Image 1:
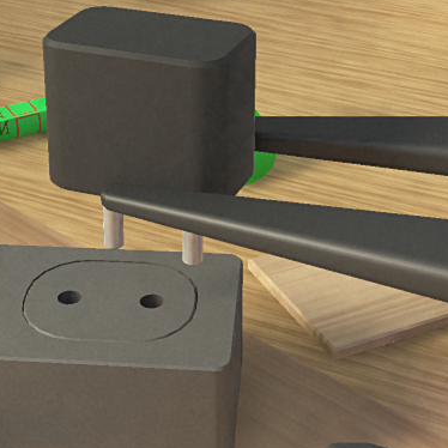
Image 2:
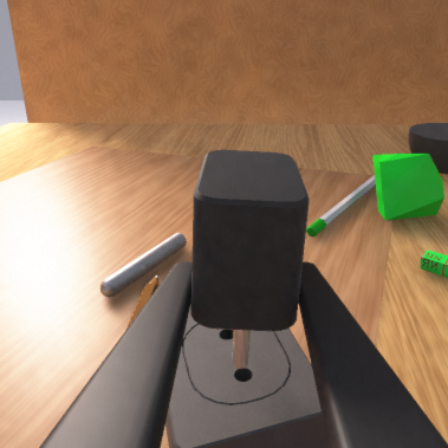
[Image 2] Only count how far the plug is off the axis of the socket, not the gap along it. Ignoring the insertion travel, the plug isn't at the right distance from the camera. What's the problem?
It's too close to the camera.
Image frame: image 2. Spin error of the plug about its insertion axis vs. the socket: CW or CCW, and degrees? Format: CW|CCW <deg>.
CW 17
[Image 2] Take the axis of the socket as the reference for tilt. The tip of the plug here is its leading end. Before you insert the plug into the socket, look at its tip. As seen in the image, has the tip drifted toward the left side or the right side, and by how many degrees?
The left side, 4 degrees
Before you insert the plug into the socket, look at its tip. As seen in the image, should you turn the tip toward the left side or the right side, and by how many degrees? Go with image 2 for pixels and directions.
The right side, 4 degrees
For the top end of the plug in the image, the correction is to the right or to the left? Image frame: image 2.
left
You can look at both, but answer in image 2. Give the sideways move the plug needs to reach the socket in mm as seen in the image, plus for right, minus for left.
-1.8 mm
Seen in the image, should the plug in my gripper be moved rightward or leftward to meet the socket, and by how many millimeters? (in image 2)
Leftward, 1.8 mm
